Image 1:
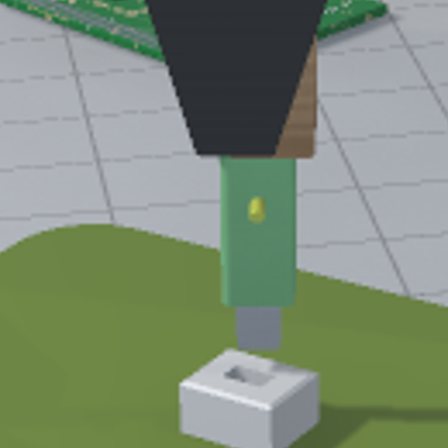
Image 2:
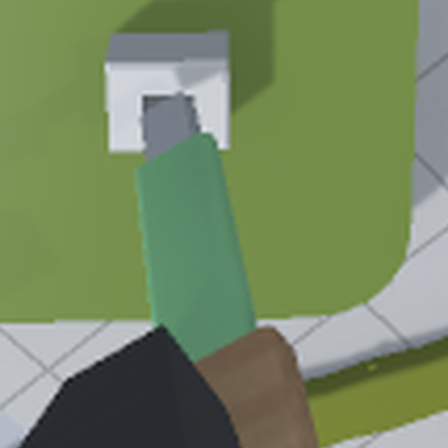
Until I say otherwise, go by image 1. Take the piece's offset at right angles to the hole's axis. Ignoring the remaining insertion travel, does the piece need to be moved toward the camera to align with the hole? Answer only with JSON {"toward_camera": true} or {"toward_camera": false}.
{"toward_camera": true}
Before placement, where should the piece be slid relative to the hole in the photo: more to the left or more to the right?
It should be slid more to the left.
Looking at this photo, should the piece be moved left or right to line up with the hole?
It should be moved left.
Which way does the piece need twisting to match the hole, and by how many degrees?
Clockwise, 31°
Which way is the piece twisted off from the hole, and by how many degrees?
Counterclockwise, 31°
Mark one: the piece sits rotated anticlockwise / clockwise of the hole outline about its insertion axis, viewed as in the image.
anticlockwise
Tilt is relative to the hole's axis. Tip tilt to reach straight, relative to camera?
15° toward the camera.
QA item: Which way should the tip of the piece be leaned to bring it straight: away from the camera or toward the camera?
The tip should be leaned 15° toward the camera.
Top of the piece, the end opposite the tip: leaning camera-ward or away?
Camera-ward
